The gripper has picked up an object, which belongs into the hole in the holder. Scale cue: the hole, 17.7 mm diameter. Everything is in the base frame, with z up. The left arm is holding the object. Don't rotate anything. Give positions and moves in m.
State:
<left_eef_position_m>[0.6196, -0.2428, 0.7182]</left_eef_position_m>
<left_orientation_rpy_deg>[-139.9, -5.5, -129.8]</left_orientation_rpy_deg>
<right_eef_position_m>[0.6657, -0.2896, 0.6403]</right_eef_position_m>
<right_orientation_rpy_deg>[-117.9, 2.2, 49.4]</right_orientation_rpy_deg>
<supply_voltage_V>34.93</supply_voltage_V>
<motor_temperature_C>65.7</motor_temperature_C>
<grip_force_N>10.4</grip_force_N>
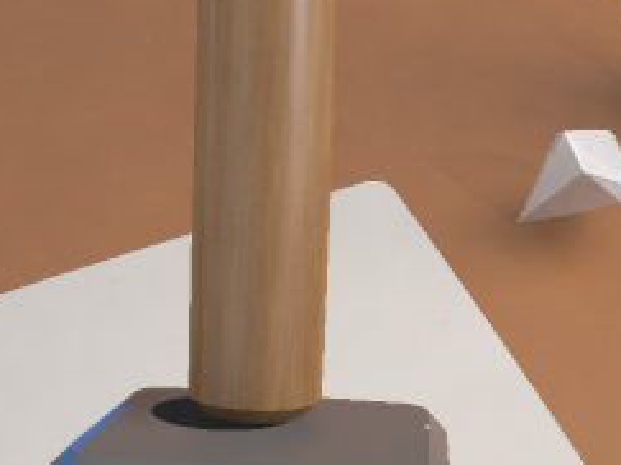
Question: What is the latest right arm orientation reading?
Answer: [-117.9, 2.2, 49.4]
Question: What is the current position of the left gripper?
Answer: [0.6196, -0.2428, 0.7182]
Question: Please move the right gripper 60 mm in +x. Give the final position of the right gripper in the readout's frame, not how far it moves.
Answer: [0.7257, -0.2896, 0.6403]
